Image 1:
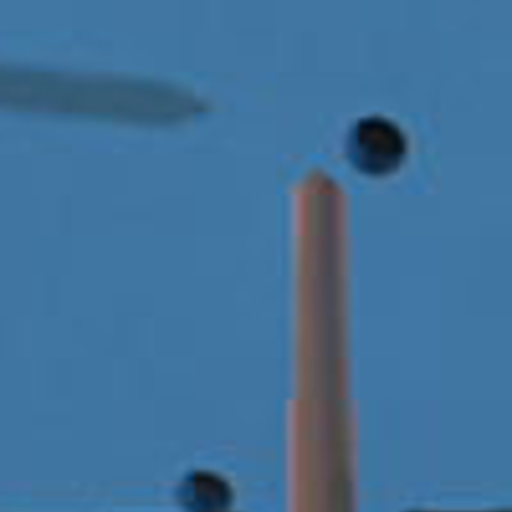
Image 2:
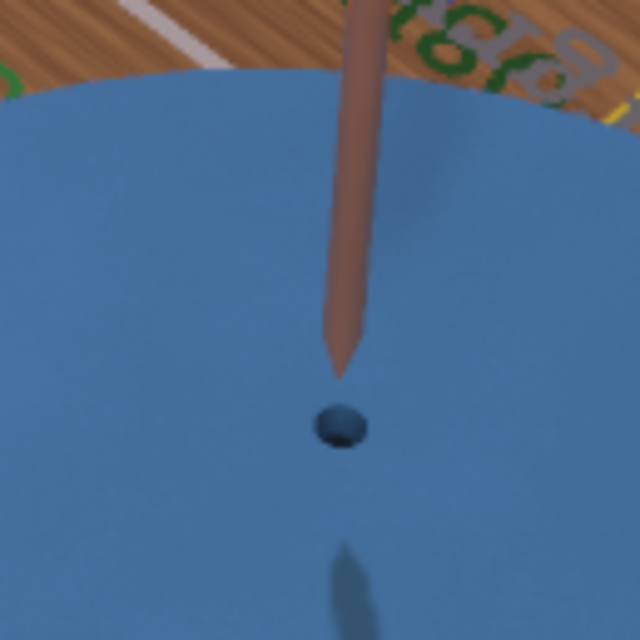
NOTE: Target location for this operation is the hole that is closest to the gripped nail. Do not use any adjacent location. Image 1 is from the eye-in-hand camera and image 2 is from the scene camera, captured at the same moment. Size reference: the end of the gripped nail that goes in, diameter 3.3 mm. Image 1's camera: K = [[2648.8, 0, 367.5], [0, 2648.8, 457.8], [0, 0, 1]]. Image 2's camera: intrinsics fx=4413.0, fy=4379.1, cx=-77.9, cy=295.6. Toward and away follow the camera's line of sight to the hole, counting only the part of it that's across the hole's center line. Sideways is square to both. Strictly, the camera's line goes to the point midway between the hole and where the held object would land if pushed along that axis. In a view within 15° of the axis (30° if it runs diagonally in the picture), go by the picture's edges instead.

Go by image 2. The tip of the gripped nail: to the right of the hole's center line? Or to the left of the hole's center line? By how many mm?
left, 0.8 mm
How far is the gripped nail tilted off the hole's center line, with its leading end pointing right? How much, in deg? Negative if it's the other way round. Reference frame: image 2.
3
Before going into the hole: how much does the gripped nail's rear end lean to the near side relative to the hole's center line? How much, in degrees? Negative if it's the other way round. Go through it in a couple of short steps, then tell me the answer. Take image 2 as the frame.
Leading end at [338, 377]
30 mm back along its center line: [362, 90]
If it were straight, that would be at [373, 143]
The difference has a component of 55.0 px to the far side
At about 10.02 px/mm, that's 55.0 / 10.02 = 5.5 mm
Its rear end leans asin(5.5 / 30) = 11° that way, so its leading end points to the near side
Answer: -11
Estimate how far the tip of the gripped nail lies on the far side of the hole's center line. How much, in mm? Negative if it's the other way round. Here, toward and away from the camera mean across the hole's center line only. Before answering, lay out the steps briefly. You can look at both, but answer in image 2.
Image 2: leading end at [338, 377], hole at [341, 426]
Image 1: leading end at [316, 172], hole at [375, 146]
Let g be the gap along the axis, d the offset away from image 2's camera, and s the offset to the right in image 2
s ≈ -0.8 mm
In image 2 it looks 3.9 mm out along the axis: 0.59 g + 0.81 d = 3.9
In image 1 it looks -2.7 mm across the axis (right is positive): 0.99 d + 0.14 s = -2.7
Solving: g = 10.2 mm, d = -2.6 mm
Answer: -2.6
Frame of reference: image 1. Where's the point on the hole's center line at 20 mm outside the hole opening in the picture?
[324, 247]
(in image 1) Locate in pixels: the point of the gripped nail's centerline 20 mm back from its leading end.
[318, 285]
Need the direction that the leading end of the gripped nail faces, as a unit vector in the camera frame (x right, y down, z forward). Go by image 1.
[-0.02, -0.44, 0.90]
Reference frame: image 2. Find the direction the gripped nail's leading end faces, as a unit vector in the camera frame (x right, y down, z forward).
[0.00, 0.75, 0.67]
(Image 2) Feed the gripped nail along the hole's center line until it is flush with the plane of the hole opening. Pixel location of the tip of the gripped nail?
[328, 450]
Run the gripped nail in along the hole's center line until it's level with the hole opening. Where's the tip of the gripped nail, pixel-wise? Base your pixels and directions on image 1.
[343, 124]
